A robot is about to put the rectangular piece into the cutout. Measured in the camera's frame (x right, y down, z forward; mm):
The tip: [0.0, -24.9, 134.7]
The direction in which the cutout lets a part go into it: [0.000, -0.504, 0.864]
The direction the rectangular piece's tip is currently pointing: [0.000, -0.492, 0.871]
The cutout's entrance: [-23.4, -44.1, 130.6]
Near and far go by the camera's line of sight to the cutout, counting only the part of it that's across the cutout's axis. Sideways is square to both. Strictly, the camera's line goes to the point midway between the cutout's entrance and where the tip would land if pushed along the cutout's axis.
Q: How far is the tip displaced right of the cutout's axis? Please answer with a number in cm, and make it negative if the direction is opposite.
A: 2.79
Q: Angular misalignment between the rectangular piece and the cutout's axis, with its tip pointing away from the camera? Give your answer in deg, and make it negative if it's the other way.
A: 1
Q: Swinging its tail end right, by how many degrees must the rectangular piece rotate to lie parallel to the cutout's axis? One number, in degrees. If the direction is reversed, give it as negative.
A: 0
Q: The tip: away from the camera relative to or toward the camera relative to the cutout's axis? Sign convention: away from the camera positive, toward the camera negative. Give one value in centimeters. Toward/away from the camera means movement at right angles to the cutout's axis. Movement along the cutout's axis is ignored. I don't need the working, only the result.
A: 1.08
